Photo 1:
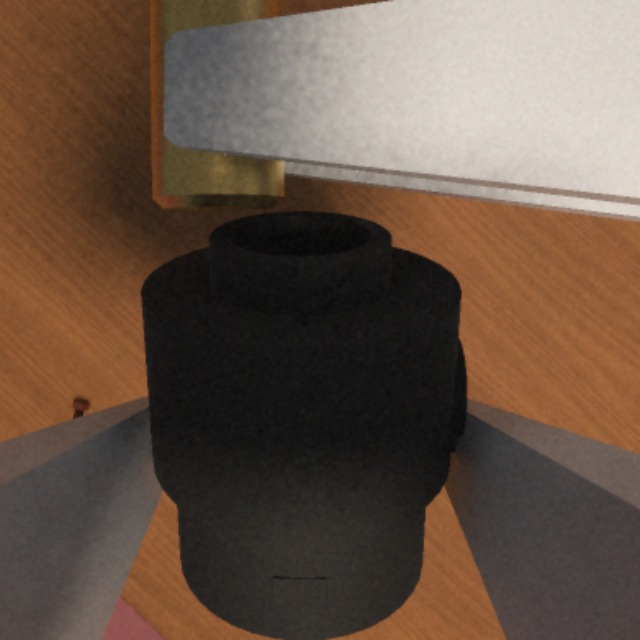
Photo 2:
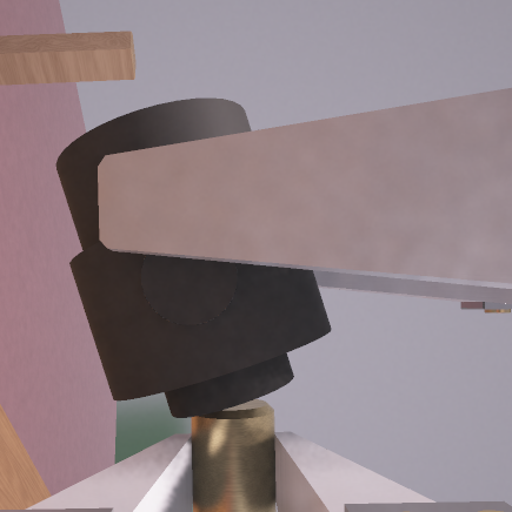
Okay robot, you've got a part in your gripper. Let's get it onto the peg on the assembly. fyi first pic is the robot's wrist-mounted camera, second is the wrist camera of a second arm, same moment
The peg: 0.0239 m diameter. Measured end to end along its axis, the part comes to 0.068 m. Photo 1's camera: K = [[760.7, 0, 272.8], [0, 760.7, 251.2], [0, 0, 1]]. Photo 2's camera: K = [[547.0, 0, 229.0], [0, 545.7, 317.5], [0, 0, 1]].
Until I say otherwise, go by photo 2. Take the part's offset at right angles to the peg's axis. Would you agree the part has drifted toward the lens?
Yes

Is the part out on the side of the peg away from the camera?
No

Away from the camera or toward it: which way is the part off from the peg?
toward

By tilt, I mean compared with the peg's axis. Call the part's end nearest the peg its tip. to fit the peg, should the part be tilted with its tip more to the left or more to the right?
left

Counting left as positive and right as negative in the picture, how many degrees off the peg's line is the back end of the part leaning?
16°

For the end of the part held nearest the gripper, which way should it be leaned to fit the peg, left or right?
right
